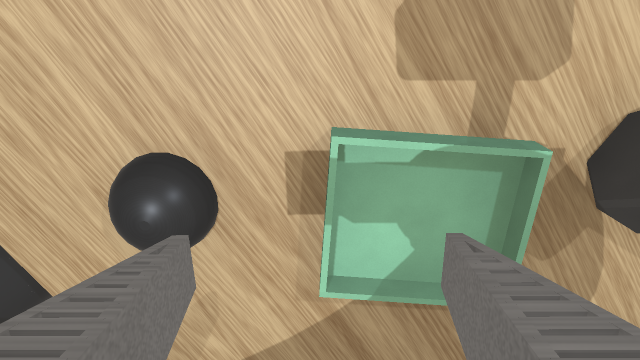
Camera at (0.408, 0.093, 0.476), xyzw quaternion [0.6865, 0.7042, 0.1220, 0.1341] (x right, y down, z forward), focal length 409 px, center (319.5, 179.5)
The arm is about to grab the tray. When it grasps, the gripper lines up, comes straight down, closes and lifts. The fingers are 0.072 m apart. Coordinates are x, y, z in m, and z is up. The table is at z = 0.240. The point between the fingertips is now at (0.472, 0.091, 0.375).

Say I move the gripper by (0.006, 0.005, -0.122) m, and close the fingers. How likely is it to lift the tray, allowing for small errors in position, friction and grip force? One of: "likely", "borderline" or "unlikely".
unlikely

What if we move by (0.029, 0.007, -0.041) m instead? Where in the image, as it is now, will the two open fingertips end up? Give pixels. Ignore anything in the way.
(246, 268) and (424, 267)

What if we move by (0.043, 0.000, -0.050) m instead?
(236, 283) and (400, 282)

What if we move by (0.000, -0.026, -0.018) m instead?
(130, 230) and (348, 228)
